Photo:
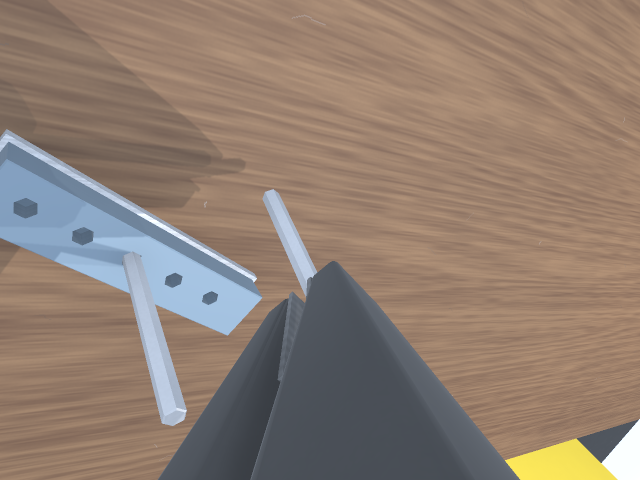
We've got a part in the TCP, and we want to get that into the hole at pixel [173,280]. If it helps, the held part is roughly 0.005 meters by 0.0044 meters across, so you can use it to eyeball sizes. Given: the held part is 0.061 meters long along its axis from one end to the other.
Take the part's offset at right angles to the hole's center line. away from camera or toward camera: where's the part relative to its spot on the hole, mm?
toward camera, 12 mm
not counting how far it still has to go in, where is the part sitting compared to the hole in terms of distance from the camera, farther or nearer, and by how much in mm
nearer, 12 mm
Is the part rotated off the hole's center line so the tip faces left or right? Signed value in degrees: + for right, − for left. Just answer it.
+8
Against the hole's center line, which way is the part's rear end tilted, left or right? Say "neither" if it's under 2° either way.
left
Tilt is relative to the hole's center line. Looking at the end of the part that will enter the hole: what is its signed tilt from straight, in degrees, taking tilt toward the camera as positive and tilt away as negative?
7°
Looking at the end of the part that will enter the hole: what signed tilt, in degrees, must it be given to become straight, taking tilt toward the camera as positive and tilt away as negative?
-7°
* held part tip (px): [270, 195]
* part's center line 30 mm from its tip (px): [303, 267]
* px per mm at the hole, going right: 3.5
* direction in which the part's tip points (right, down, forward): [-0.35, -0.66, 0.67]
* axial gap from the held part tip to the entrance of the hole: 3 mm
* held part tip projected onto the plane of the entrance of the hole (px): [267, 191]
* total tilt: 10°
